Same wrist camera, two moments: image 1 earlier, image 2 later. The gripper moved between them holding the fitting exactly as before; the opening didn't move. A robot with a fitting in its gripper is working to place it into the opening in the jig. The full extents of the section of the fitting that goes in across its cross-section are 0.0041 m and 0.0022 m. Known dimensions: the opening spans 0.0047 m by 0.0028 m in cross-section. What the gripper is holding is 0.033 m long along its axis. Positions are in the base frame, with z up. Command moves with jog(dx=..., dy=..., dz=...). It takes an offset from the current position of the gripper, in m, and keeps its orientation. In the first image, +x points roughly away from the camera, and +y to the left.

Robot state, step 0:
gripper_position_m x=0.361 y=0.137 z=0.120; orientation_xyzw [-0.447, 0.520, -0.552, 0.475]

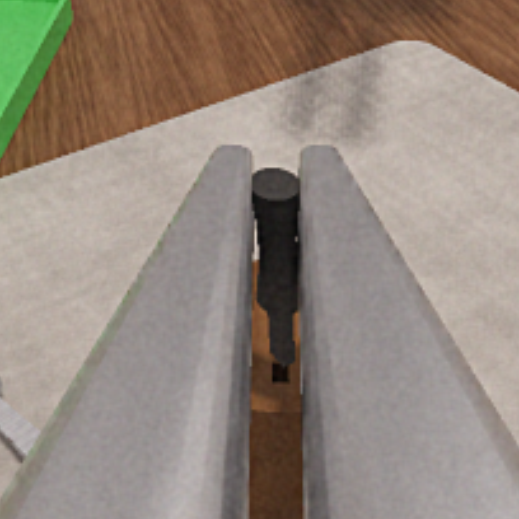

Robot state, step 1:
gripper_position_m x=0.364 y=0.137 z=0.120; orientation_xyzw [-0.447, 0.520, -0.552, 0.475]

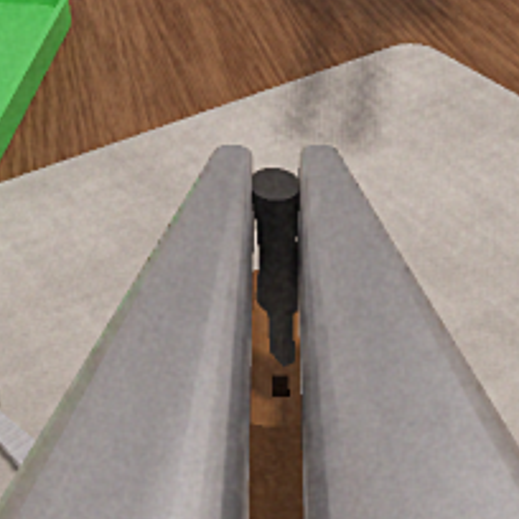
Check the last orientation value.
[-0.447, 0.520, -0.552, 0.475]

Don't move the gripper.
jog(dx=0.000, dy=0.000, dz=0.000)
